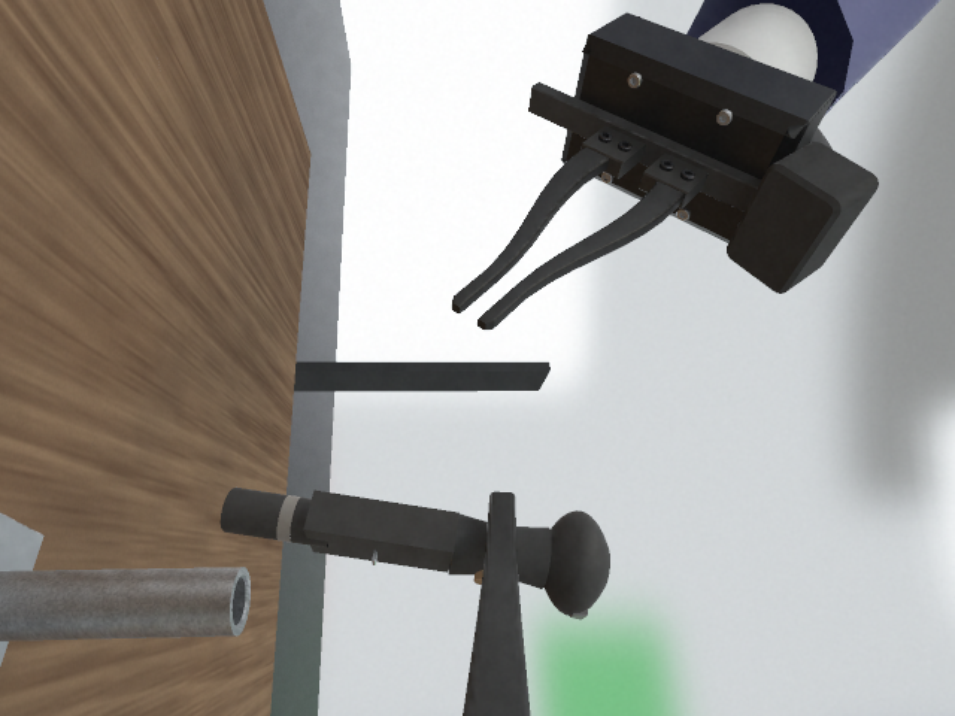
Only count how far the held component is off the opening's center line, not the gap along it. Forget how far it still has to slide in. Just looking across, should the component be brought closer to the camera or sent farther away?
farther away
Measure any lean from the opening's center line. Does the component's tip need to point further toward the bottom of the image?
Yes
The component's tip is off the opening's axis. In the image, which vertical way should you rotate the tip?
Down
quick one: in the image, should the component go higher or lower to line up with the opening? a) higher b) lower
b
